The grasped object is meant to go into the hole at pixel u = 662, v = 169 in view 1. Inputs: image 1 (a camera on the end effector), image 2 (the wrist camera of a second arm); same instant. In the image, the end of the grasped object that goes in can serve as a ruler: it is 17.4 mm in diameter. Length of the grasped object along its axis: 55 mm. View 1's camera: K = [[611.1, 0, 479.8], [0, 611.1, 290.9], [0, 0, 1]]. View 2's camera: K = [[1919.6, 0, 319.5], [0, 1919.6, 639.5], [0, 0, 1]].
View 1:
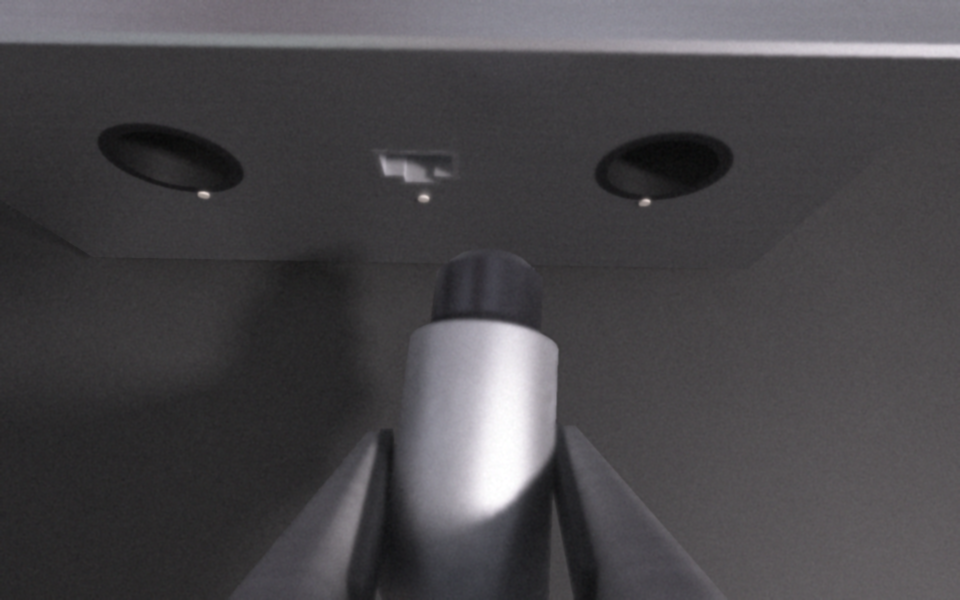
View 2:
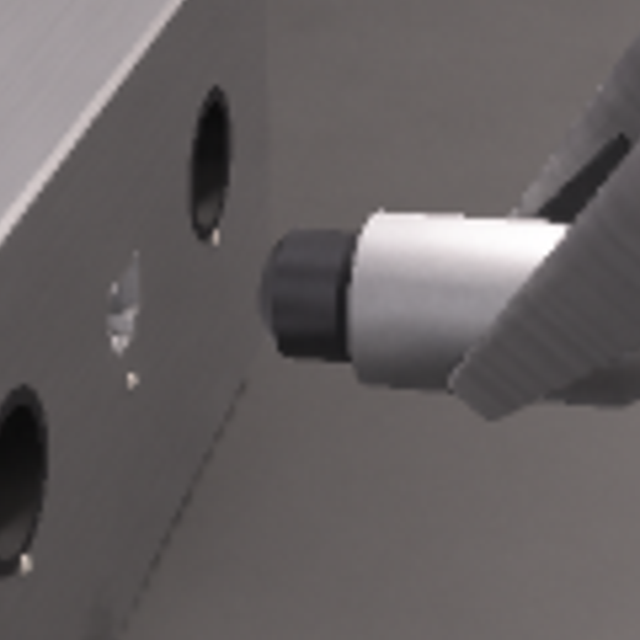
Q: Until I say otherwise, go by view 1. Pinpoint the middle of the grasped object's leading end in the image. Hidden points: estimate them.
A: (490, 266)

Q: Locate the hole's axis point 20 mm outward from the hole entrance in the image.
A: (671, 281)

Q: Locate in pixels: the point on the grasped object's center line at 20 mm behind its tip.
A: (480, 384)

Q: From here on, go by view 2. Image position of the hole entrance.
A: (210, 165)

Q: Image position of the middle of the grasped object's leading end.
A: (273, 291)

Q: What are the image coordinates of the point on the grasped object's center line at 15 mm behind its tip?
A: (380, 300)

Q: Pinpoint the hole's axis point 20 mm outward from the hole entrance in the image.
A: (343, 179)

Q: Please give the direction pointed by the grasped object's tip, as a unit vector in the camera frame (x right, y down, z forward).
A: [-0.95, -0.12, 0.28]

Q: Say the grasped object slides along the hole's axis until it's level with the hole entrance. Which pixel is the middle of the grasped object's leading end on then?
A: (154, 277)

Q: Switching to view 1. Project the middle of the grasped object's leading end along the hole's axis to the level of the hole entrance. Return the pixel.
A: (492, 175)

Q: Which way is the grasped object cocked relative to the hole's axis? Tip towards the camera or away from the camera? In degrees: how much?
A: 5° away

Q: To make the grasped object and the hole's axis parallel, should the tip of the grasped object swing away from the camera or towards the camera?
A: towards

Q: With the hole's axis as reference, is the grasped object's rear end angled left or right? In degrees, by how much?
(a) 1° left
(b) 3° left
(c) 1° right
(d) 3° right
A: b

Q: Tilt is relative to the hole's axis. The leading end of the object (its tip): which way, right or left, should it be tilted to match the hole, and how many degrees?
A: Left, 3°

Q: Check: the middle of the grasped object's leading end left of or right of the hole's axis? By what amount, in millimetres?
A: 28.7 mm left

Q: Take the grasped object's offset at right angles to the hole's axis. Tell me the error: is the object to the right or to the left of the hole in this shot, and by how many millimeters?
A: To the left, 28.7 millimeters

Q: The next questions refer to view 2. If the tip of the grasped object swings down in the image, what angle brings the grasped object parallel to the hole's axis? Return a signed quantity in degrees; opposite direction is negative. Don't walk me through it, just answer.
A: -2

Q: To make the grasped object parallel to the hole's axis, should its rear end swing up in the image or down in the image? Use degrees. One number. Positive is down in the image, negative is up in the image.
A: 2
